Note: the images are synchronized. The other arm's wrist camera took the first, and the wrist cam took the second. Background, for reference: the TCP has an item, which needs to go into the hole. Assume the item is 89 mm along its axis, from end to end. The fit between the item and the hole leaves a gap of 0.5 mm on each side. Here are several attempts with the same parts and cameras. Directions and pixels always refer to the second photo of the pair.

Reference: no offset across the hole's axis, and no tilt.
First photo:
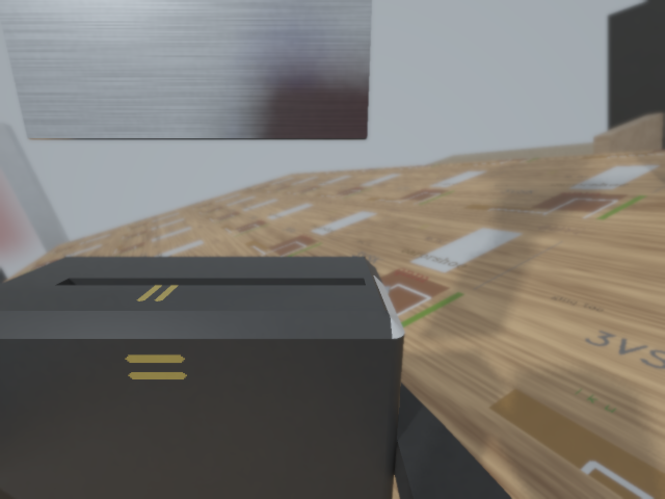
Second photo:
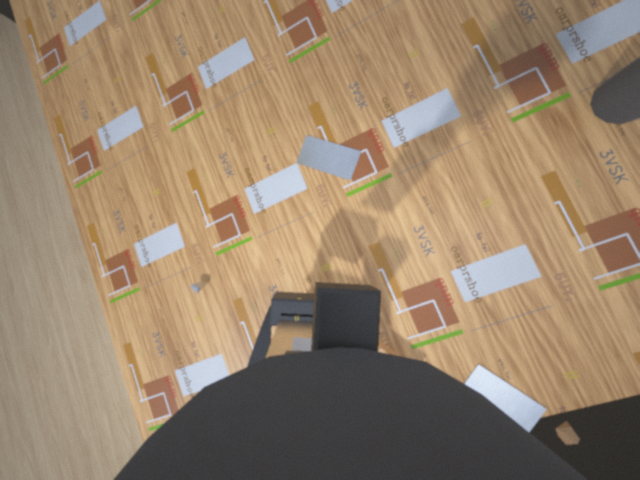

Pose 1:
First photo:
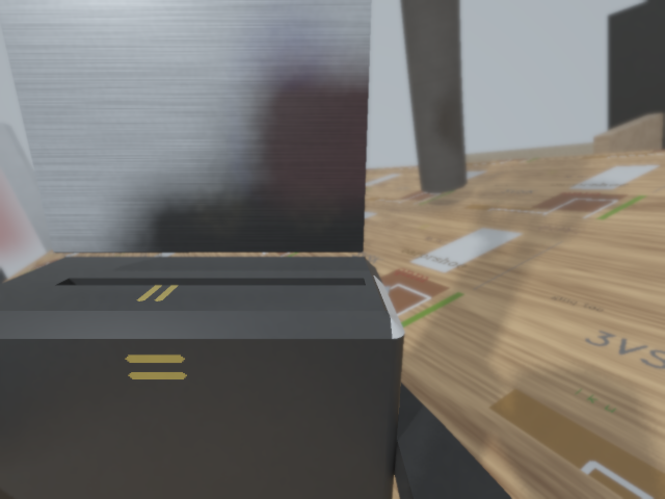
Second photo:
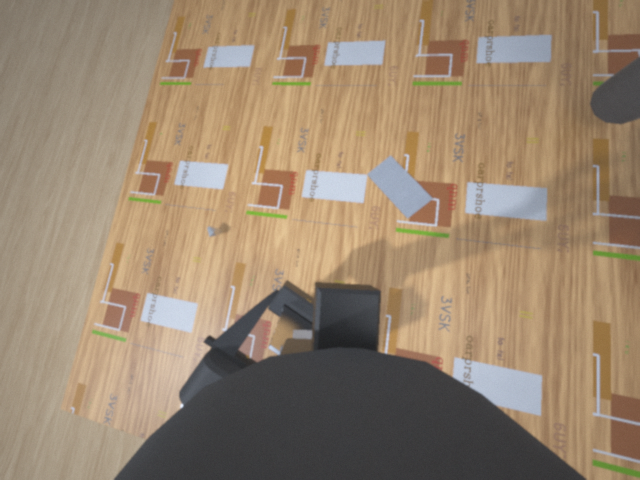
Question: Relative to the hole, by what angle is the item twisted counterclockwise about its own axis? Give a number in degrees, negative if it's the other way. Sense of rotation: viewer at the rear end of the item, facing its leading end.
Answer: 0
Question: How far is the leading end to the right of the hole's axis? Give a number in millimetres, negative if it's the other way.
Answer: 0.0
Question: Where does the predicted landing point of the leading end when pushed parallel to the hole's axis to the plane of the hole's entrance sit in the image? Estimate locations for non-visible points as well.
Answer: [303, 318]
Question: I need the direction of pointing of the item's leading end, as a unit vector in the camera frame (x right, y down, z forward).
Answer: [-0.06, 0.04, 1.00]
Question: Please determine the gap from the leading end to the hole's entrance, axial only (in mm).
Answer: 4.8

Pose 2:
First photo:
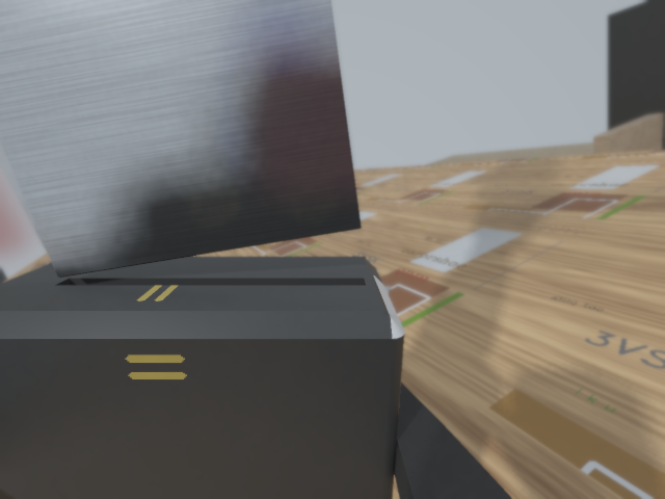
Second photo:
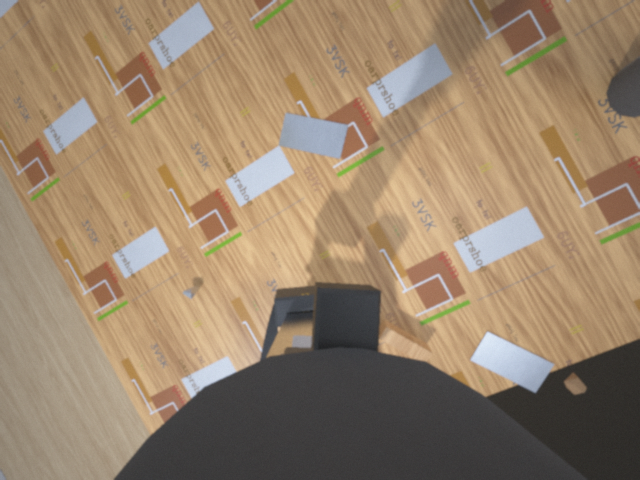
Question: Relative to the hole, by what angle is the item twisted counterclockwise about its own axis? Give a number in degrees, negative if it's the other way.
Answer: 1
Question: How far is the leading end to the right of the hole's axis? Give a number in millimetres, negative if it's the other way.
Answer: -0.1
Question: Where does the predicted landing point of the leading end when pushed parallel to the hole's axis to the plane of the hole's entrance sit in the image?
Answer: [310, 311]
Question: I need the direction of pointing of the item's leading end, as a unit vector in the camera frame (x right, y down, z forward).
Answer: [0.05, -0.06, 1.00]
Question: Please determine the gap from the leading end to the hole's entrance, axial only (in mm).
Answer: 4.7

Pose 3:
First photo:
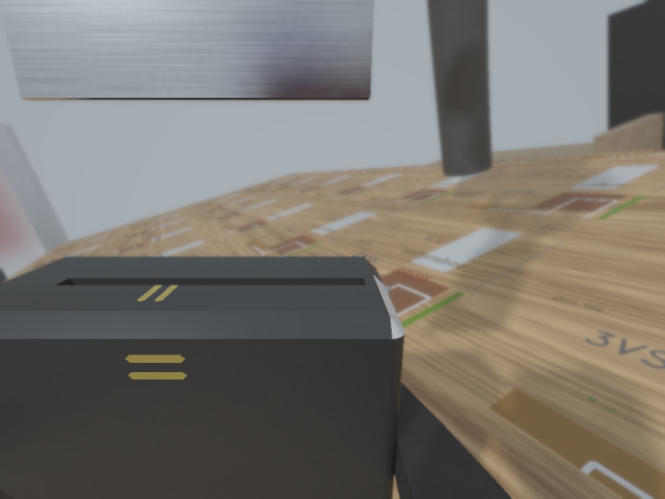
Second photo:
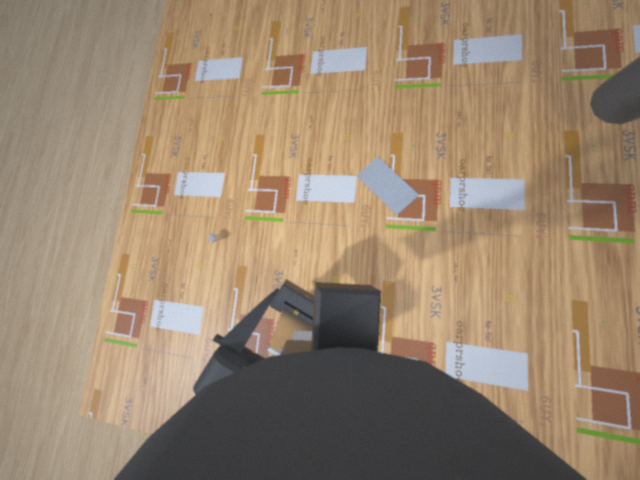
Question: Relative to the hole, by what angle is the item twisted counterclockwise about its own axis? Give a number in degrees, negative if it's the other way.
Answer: 0
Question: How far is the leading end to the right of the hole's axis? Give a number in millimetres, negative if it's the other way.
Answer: 0.3
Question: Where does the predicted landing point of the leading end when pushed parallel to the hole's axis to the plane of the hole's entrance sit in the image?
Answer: [303, 312]
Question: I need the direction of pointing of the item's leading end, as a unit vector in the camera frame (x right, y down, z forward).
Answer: [-0.06, 0.04, 1.00]
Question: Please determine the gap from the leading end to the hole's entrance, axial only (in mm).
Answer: 25.4
